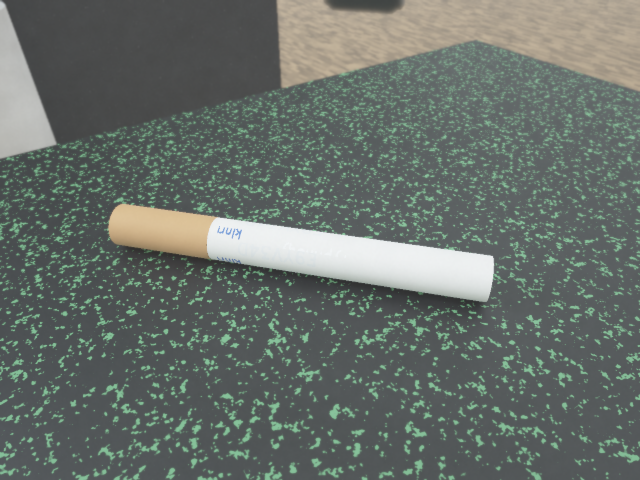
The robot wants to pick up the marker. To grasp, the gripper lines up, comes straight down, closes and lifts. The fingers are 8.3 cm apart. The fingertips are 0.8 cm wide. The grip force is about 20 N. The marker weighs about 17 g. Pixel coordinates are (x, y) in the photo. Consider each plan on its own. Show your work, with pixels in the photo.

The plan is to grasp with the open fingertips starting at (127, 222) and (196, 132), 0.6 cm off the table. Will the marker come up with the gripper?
Way in: a finger hits the marker at (118, 207).
Answer: No

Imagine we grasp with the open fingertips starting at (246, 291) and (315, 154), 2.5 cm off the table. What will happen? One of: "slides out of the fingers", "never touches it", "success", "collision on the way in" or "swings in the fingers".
Way in: clear.
Between the pads: nothing. They close 0.9 cm short of it.
Answer: never touches it
